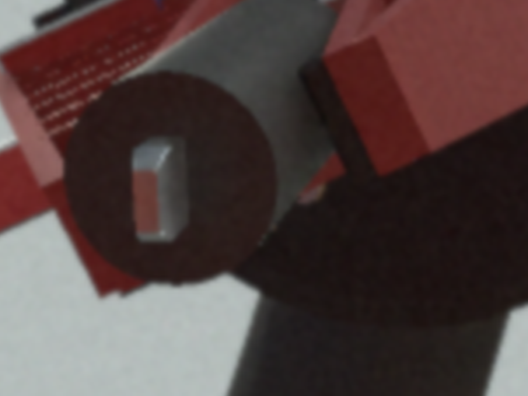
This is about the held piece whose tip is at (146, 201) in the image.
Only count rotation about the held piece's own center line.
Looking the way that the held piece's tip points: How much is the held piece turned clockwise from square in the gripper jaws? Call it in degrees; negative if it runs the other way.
-24
